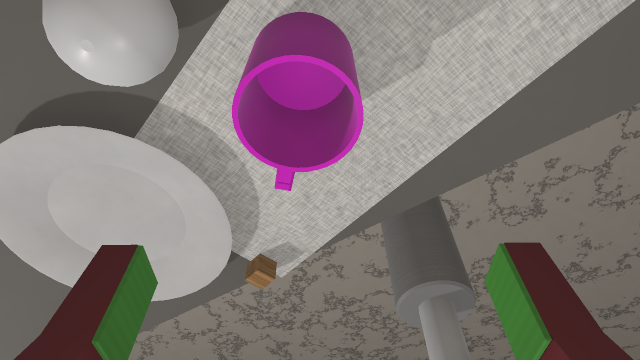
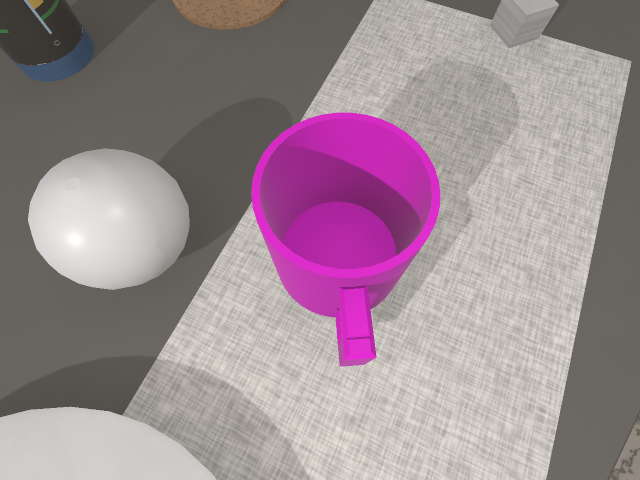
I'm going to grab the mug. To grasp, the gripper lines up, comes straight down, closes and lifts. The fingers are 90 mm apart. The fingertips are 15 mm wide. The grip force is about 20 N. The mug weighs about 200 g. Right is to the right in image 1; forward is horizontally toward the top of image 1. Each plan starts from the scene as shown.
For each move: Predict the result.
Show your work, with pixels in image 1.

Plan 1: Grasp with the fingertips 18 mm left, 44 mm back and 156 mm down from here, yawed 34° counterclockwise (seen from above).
Open fingertips: [238, 153] and [350, 84]
Their height above the table: 61 mm
Way in: a finger hits the mug at [355, 102].
Answer: A finger hits the mug on the way in.

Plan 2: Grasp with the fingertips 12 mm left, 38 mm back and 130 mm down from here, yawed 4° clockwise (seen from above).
Open fingertips: [221, 129] and [375, 136]
Their height above the table: 87 mm
Way in: clear.
Between the pads: nothing. They close 5 mm short of it.
Answer: The fingers miss it, and close on air.

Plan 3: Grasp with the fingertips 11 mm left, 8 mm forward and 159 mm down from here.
Open fingertips: [222, 38] and [379, 37]
Their height above the table: 58 mm
Way in: clear.
The fingers overlap it by 24 mm from their tips.
They meet a corner or a slope.
That's too steep for friction to hold.
Answer: It slips out as the fingers close.

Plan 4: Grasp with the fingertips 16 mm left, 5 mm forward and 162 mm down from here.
Open fingertips: [213, 40] and [369, 39]
Their height above the table: 56 mm
Way in: clear.
The fingers overlap it by 26 mm from their tips.
They only catch its edge, so the first finger pushes it aside.
Answer: A finger catches its edge, and pushes it aside.

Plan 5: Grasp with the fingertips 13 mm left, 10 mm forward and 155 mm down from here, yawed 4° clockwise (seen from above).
Open fingertips: [214, 31] and [375, 40]
Their height above the table: 63 mm
Way in: clear.
The fingers overlap it by 19 mm from their tips.
They only catch its edge, so the first finger pushes it aside.
Answer: A finger catches its edge, and pushes it aside.

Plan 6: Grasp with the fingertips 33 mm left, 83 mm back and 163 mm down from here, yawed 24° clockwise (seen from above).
Open fingertips: [212, 142] and [331, 182]
Their height above the table: 55 mm
Way in: clear.
The fingers overlap it by 15 mm from their tips.
Width at the pads: 12 mm
Once gripped, the pads press on it head-on.
Weight: about 200 g
Center of mass: [299, 93], 50 mm horizontally from the middle of where it's gripped
The pads can hold that.
Answer: It's held firmly, and lifts cleanly.

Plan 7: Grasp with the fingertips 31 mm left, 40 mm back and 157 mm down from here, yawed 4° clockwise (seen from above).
Open fingertips: [200, 109] and [341, 117]
Their height above the table: 61 mm
Way in: a finger hits the mug at [347, 144].
Answer: A finger hits the mug on the way in.
